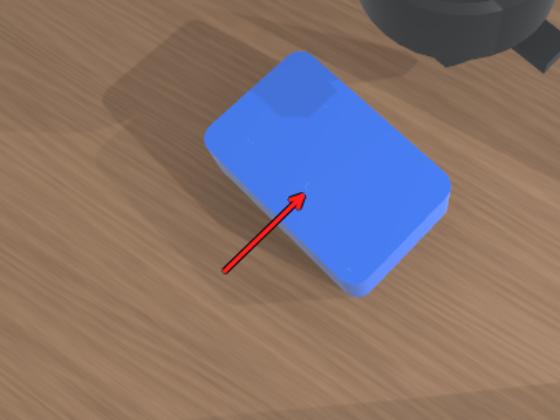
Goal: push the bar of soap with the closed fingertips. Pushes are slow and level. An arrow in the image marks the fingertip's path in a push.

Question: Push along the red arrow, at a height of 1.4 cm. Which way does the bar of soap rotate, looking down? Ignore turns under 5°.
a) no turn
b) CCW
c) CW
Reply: a
